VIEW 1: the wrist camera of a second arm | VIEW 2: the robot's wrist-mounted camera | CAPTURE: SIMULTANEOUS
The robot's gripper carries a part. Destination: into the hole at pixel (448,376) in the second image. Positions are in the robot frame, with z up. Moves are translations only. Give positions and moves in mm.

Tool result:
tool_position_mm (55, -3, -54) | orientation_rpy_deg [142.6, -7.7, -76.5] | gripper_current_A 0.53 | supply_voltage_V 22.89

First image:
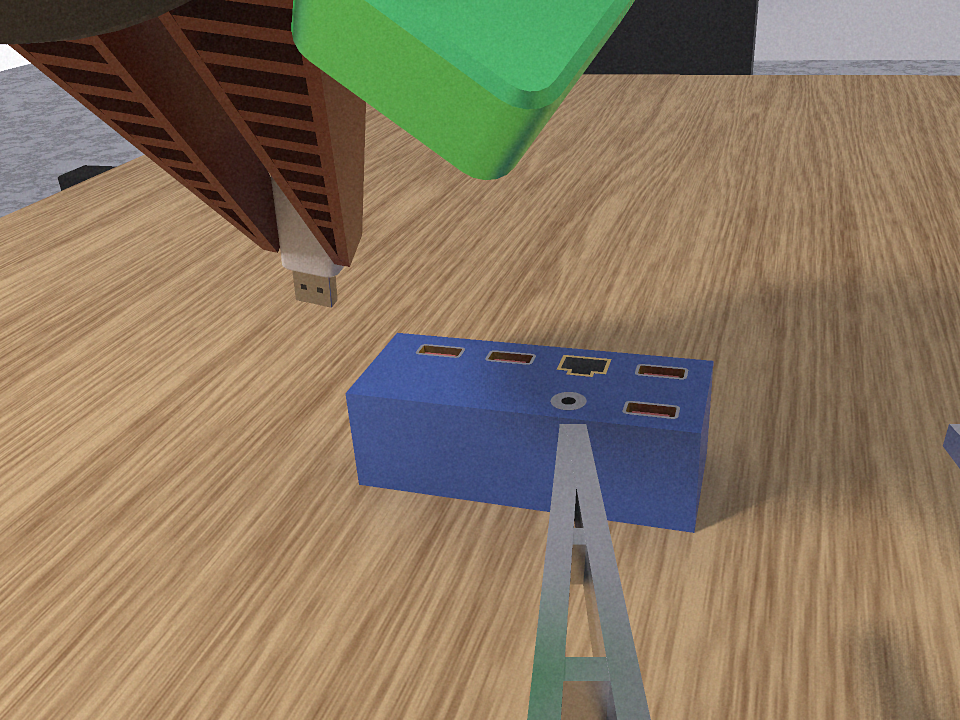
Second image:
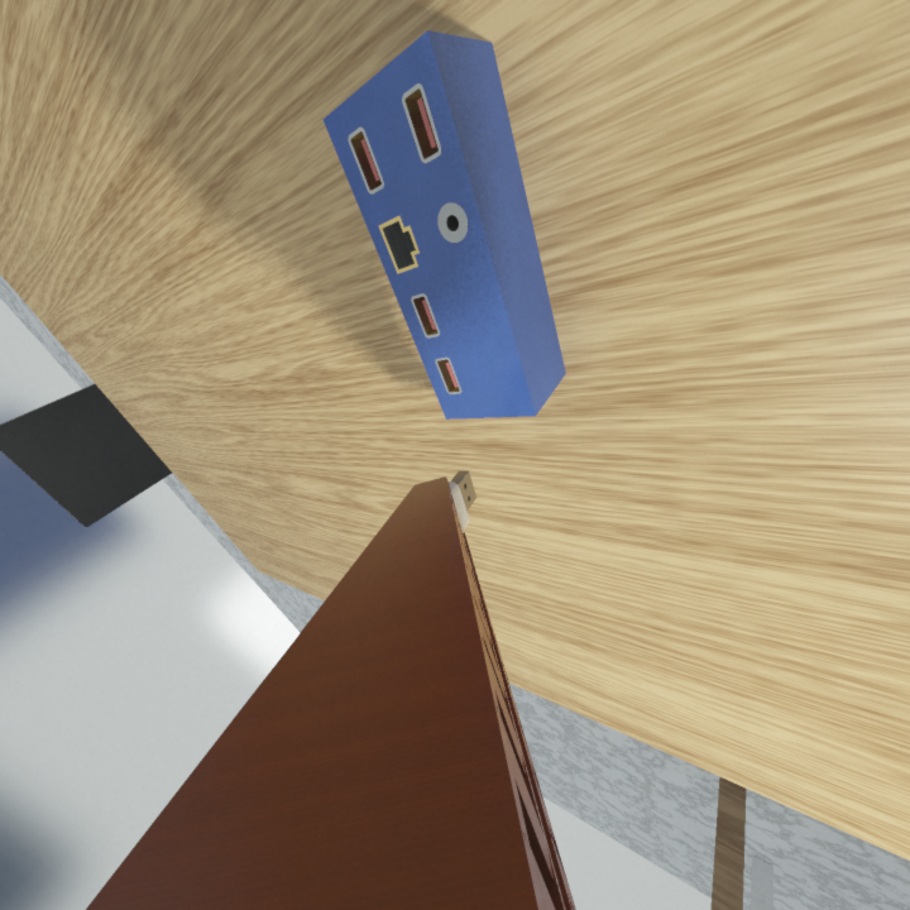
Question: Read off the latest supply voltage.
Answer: 22.89 V
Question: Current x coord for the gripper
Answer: 55 mm
